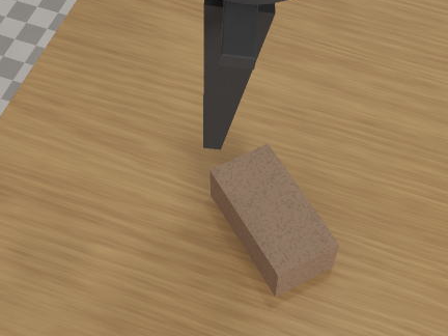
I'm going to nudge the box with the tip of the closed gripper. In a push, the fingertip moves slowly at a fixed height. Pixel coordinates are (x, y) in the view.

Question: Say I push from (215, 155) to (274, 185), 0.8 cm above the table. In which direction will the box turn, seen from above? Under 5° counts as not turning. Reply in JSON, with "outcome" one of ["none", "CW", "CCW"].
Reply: {"outcome": "CW"}
